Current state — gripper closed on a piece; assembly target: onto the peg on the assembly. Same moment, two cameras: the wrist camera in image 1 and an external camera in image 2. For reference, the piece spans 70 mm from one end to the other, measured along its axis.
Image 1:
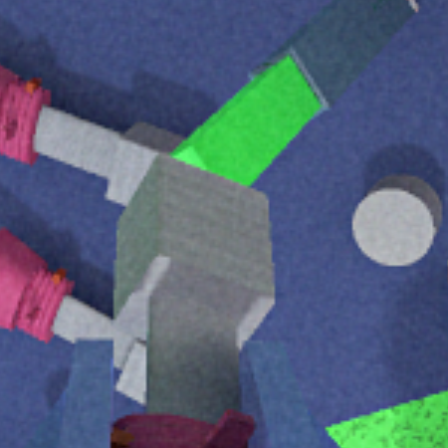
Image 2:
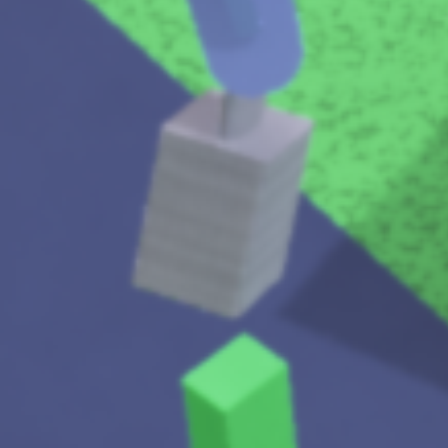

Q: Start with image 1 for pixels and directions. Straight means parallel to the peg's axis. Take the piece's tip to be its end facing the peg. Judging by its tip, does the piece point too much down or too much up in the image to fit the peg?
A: up
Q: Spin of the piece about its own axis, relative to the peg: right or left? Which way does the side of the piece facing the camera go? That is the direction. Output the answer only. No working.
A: Left
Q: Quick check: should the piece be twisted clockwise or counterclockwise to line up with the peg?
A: clockwise
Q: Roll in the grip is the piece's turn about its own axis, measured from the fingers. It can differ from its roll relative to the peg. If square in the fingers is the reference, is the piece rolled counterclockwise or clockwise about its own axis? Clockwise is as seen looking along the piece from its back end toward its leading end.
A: Clockwise
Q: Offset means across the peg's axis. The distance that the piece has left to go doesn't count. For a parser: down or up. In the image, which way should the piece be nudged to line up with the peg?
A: down
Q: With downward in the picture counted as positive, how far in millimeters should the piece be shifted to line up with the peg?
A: +2.0 mm
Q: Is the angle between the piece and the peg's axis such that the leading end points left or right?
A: Left
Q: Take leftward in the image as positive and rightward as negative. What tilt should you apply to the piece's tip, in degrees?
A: -19.3°
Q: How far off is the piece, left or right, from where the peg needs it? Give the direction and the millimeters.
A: 4.6 mm right
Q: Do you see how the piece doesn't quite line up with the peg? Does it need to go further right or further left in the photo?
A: It needs to go further left.
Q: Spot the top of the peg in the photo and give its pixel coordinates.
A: (191, 188)
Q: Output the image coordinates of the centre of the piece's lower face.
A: (192, 209)
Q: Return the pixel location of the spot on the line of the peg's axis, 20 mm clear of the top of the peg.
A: (142, 236)
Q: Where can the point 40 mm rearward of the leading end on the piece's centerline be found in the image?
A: (194, 416)
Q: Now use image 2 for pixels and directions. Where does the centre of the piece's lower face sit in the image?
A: (207, 280)
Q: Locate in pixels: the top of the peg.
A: (234, 372)
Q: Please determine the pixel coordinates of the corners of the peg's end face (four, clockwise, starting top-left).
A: (182, 379), (244, 334), (286, 365), (225, 411)
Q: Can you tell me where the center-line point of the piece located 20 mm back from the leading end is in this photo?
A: (236, 136)
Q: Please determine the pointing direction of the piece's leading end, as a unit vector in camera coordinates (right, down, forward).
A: [-0.17, 0.87, 0.47]
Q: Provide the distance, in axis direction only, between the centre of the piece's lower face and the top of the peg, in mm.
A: 12.7 mm
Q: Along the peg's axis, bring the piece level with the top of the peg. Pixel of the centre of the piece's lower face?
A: (215, 348)
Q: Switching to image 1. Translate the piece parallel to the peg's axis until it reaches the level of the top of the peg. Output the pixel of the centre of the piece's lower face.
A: (220, 179)
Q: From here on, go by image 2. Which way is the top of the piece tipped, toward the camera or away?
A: away
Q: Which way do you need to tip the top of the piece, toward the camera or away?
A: toward
